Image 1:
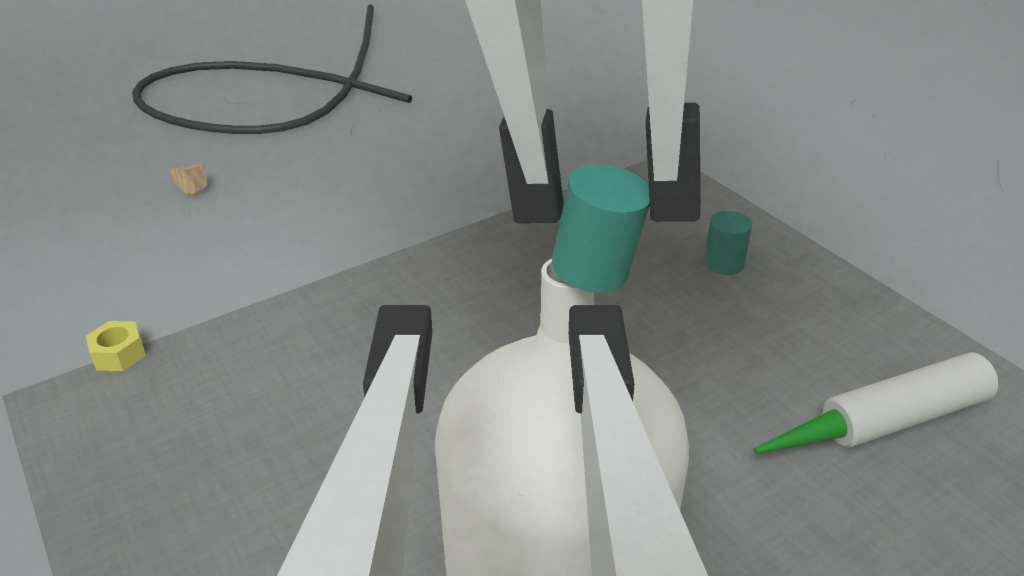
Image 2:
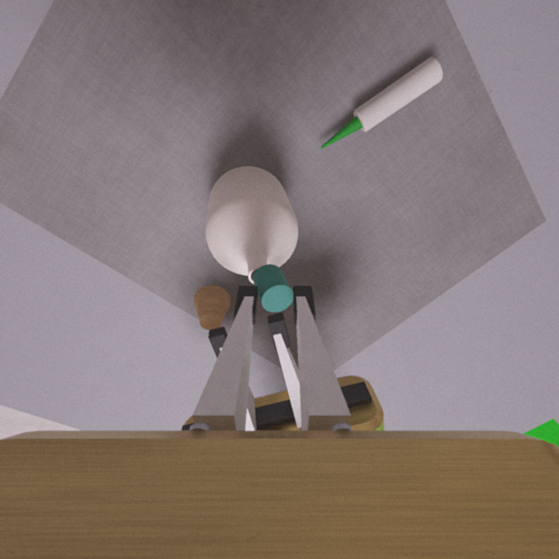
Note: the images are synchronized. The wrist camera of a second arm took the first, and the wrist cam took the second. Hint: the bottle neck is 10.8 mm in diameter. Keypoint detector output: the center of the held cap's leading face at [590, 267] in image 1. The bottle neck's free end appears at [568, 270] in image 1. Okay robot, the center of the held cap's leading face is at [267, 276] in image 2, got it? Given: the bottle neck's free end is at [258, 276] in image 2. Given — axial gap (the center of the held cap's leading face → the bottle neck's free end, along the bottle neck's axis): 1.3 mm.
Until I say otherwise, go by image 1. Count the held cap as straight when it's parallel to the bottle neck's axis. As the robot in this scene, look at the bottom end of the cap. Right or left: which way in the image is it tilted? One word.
left
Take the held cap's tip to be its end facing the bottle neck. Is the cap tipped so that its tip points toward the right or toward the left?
Its tip points toward the left.
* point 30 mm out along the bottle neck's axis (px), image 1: [574, 136]
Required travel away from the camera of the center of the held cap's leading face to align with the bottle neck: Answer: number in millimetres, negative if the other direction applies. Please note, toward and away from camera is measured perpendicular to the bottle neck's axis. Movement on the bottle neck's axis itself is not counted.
0
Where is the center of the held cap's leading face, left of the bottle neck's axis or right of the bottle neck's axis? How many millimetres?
4 mm right
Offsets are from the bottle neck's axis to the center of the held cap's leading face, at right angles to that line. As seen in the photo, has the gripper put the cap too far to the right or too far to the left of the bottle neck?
It has put it too far to the right.
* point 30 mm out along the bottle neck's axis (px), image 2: [264, 313]
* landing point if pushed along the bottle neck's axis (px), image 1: [589, 272]
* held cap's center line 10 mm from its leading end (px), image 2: [272, 287]
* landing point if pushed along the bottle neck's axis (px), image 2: [267, 275]
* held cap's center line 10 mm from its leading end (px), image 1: [600, 227]
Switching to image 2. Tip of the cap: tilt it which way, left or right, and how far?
8.6° to the right
